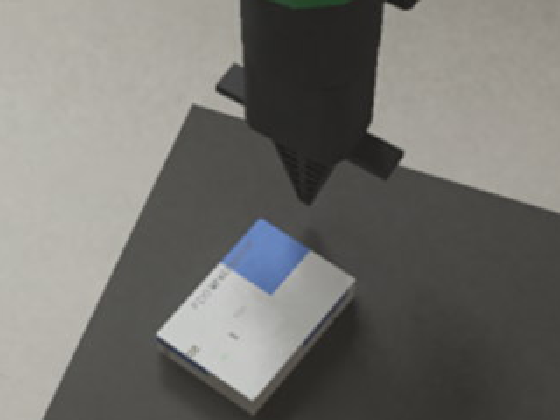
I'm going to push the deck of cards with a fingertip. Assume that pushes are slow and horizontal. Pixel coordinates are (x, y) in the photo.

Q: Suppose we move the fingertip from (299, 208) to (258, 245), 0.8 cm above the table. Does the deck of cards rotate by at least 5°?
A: Yes.
